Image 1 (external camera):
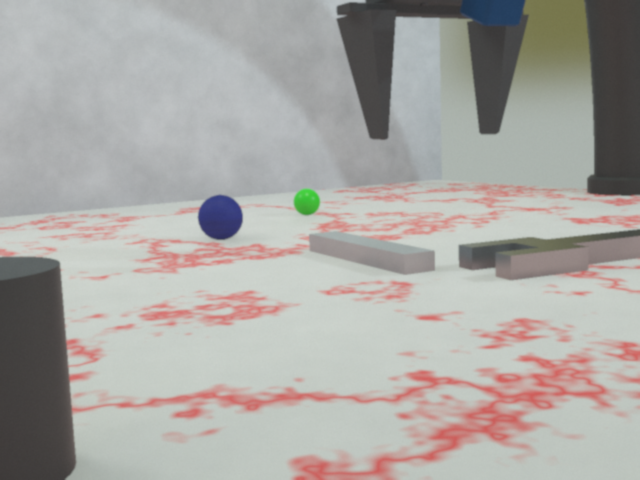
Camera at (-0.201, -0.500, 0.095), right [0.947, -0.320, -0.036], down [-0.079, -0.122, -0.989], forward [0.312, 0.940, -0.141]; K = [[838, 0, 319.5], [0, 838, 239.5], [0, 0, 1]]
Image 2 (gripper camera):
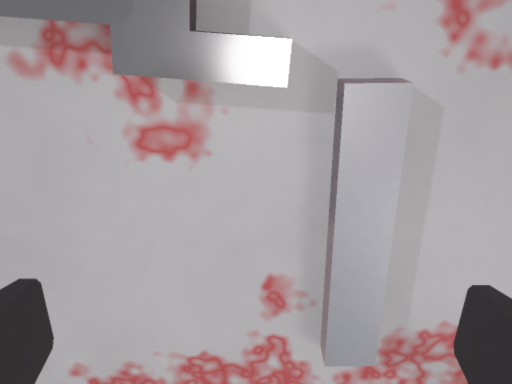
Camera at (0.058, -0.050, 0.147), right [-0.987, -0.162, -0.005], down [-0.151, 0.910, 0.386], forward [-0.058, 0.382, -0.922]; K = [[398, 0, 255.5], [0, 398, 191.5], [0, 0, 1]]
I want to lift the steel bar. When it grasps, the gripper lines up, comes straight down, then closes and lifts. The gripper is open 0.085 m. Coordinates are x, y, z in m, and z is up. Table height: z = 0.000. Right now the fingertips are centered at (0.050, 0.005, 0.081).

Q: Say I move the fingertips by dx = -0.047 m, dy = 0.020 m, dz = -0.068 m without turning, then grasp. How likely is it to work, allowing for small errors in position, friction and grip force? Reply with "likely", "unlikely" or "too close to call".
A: too close to call

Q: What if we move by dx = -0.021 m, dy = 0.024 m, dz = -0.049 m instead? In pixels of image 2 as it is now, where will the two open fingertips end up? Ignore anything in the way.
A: (180, 279) and (425, 283)

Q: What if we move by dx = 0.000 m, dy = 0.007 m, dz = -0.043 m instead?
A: (115, 236) and (388, 240)

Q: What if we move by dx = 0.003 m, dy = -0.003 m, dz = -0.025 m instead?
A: (83, 236) and (409, 241)
